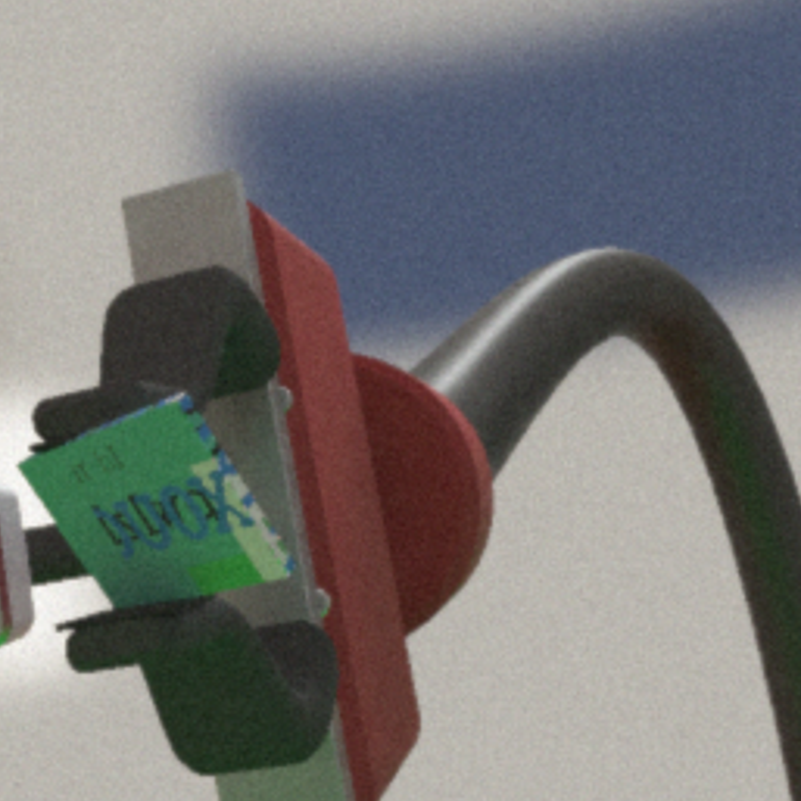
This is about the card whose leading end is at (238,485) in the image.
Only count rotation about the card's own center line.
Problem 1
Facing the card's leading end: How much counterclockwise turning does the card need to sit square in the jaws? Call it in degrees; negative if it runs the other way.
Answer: -29
